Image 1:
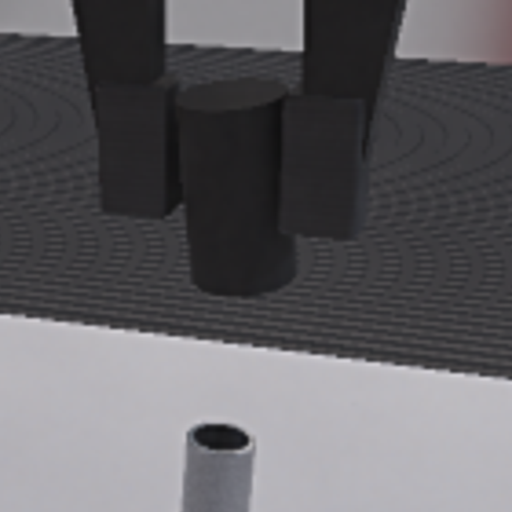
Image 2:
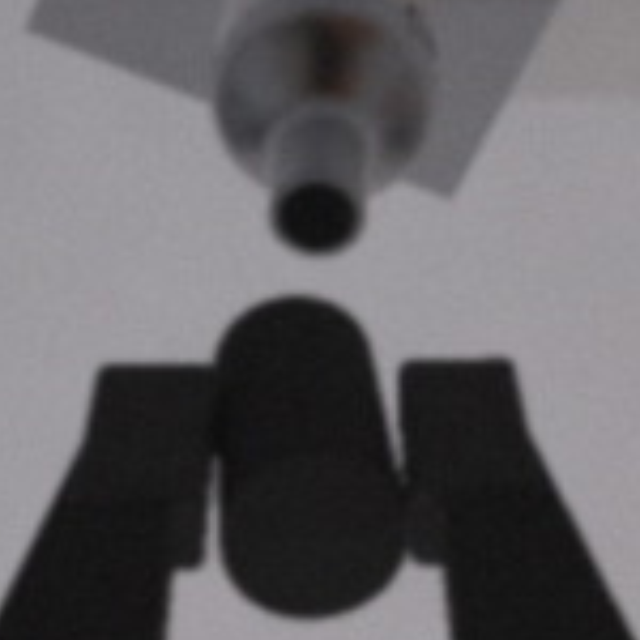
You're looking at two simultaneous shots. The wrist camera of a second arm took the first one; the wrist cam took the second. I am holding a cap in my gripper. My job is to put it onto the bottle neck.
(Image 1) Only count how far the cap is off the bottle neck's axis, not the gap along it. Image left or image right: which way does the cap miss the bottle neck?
Image right
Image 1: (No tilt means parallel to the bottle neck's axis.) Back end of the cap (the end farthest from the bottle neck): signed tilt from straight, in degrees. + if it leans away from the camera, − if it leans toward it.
-4.1°
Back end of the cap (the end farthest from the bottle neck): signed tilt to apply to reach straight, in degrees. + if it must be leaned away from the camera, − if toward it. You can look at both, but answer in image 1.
4.1°
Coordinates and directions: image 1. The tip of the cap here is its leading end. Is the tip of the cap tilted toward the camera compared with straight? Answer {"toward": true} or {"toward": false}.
{"toward": false}
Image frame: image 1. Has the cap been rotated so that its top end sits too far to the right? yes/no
no
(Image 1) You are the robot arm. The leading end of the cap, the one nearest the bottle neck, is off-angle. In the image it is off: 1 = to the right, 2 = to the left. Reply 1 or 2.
1
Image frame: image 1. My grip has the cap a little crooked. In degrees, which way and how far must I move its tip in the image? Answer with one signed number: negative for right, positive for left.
8.0°
